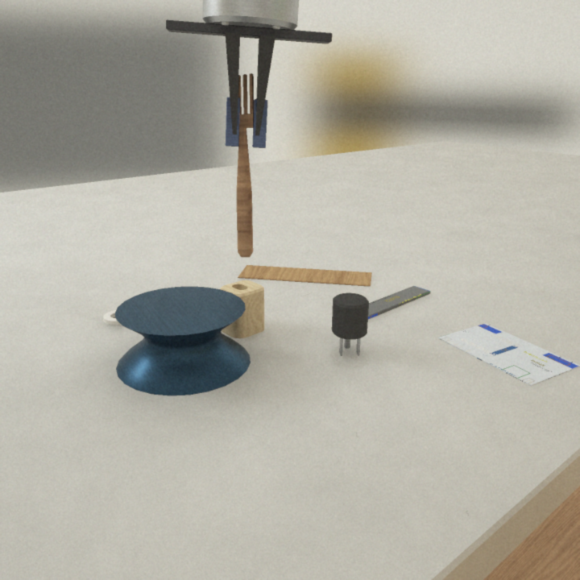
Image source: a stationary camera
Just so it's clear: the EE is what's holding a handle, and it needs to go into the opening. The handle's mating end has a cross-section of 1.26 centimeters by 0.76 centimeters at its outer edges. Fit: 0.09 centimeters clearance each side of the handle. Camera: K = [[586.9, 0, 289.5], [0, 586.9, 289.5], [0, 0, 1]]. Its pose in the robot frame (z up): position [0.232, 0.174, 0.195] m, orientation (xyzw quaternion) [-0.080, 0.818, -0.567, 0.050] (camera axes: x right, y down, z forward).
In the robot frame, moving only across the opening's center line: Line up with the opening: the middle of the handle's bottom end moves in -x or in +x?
+x

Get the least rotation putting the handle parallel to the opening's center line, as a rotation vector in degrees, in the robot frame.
[-11, -3, 0]

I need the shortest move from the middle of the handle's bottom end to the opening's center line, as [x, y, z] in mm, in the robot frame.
[4.6, 1.4, 0.0]

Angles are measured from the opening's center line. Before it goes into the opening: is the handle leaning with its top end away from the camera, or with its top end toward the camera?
away

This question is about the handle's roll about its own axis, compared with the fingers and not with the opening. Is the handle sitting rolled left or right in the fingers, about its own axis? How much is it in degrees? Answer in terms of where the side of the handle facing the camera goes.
Hard to tell from this view: probably between 56° left and 28° left. I'd look again from closer, or from another side.

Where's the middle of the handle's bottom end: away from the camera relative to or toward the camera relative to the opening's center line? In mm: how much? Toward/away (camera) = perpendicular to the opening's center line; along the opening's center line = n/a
Hard to tell from this view: probably between 8.0 mm toward and 2.0 mm away. I'd look again from closer, or from another side.

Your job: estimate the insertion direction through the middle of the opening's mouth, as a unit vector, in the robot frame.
[0.00, 0.00, -1.00]

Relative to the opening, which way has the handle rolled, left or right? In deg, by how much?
Can't tell exactly from this view: probably between 5° right and 34° right. A closer look or another angle would help.

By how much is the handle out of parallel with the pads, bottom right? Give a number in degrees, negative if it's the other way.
3
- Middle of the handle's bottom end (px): (245, 257)
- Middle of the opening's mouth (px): (239, 287)
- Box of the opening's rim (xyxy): [231, 284, 247, 289]
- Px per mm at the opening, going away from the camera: 0.4
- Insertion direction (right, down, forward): [-0.01, 0.94, 0.35]
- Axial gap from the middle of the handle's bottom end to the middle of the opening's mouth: 24.3 mm
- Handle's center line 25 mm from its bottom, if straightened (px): (244, 225)
